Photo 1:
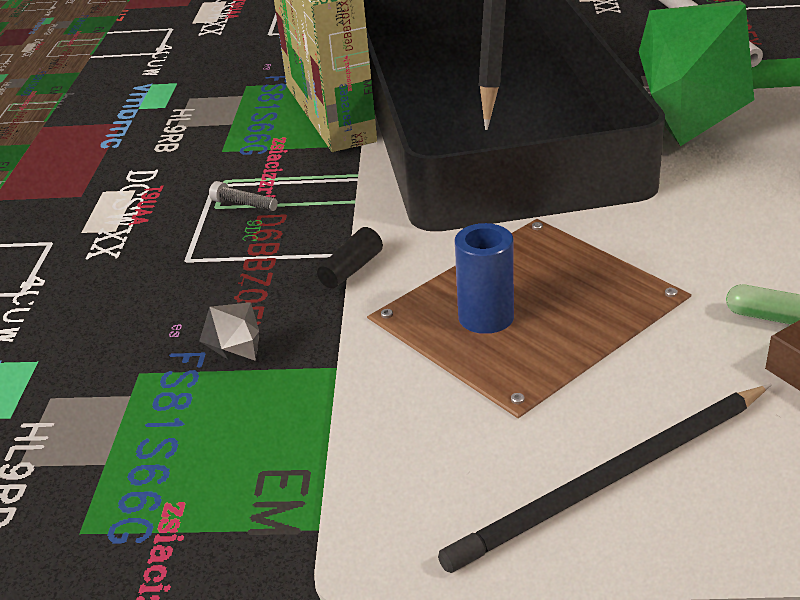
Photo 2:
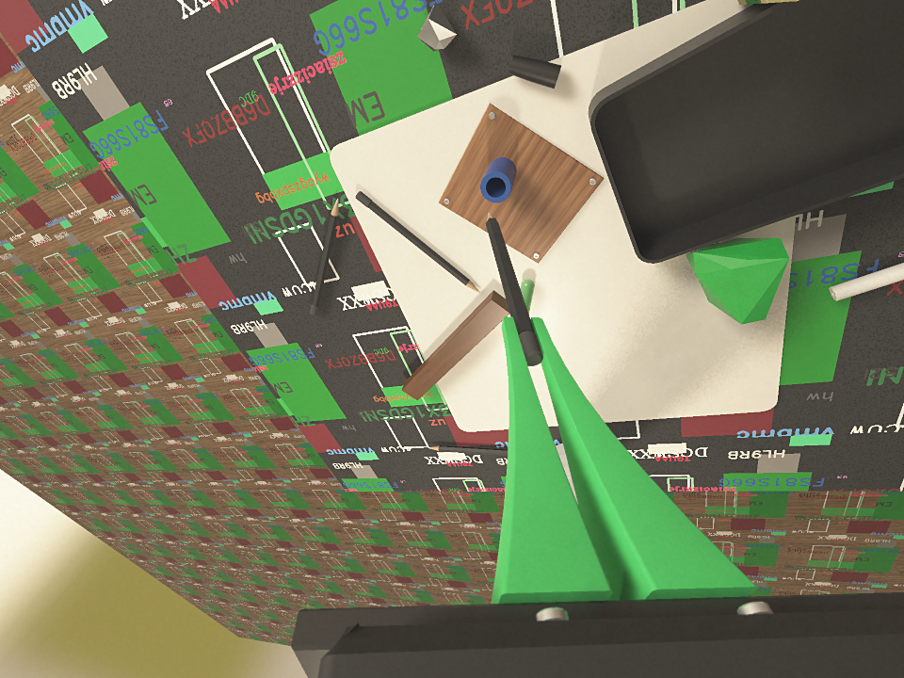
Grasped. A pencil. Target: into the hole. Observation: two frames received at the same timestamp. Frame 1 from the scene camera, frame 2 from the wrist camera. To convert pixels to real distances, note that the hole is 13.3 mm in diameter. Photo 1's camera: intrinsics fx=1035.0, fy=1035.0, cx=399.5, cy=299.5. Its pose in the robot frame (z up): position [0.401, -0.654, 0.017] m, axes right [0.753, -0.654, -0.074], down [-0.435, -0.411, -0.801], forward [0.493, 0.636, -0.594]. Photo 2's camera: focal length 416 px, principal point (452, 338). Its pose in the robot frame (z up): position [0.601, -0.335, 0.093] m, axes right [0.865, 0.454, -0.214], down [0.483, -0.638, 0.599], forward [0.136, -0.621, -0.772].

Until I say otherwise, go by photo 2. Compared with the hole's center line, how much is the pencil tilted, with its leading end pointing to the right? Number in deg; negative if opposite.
-14
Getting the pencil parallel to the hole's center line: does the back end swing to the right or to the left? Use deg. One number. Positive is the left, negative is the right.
+14
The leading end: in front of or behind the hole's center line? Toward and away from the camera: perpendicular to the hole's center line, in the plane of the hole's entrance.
Behind
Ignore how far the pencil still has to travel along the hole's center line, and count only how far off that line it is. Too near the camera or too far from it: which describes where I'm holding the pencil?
Too far from it.
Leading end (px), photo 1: (486, 129)
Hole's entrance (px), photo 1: (483, 238)
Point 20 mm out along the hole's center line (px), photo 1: (482, 190)
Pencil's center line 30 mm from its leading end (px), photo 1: (492, 38)
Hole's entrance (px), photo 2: (495, 187)
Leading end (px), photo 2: (488, 213)
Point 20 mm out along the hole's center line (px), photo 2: (491, 197)
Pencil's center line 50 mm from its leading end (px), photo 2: (500, 252)
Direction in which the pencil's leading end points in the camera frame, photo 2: [-0.05, -0.62, 0.78]
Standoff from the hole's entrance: 42 mm
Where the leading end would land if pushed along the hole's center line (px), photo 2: (498, 190)
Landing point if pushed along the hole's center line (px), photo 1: (489, 236)
